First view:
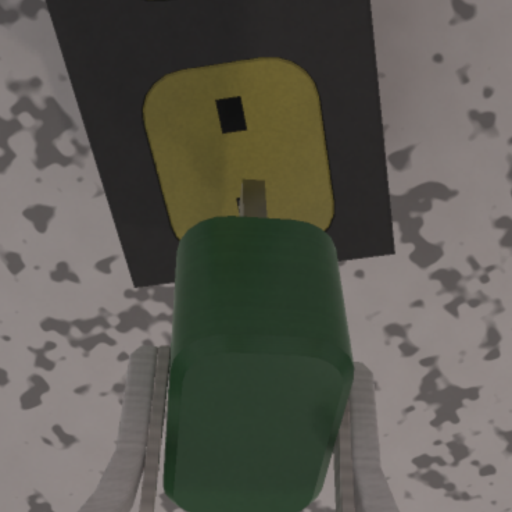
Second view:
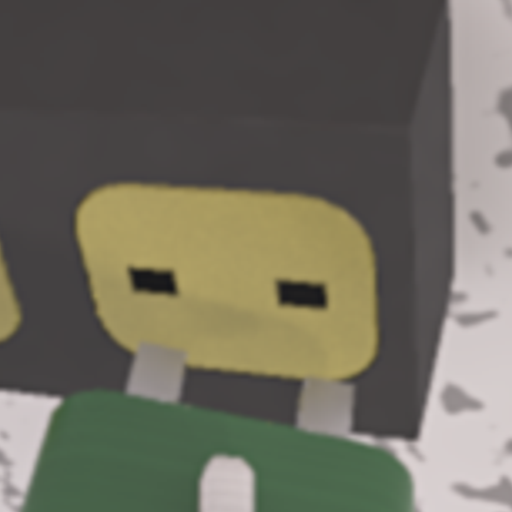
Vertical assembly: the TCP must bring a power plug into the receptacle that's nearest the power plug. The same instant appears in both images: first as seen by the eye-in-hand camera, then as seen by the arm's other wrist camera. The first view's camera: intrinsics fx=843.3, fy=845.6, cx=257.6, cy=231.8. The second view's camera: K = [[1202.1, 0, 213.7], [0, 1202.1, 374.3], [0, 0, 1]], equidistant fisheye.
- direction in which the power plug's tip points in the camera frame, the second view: [0.14, -0.69, 0.71]

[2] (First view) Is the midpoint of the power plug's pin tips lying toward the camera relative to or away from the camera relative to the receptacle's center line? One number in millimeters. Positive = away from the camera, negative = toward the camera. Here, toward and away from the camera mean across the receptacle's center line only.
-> 6.9

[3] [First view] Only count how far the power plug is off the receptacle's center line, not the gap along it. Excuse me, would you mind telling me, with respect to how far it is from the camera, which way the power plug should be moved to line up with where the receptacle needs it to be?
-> Nearer the camera
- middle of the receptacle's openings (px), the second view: (226, 287)
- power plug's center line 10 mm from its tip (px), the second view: (235, 426)
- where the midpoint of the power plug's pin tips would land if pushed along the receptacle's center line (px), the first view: (247, 195)
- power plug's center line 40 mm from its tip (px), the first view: (251, 411)
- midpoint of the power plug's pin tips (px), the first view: (245, 237)

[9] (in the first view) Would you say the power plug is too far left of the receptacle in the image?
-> No

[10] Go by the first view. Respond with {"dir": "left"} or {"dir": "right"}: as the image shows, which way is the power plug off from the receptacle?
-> {"dir": "right"}

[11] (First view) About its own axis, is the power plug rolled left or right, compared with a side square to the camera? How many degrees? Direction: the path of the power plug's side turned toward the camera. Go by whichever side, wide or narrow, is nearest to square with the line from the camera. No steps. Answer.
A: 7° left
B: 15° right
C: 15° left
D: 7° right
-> D

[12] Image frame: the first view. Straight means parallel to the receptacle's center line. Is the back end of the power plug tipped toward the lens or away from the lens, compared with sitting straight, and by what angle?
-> Away from the lens, 8°
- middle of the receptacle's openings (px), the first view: (241, 165)
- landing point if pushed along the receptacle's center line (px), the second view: (274, 292)
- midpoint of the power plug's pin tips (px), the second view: (245, 371)
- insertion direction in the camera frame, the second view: [0.28, -0.70, 0.65]

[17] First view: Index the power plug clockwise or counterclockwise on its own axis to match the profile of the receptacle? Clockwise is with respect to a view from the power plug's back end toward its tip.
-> counterclockwise

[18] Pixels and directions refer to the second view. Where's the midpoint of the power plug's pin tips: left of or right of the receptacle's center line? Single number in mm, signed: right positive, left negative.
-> 6.5
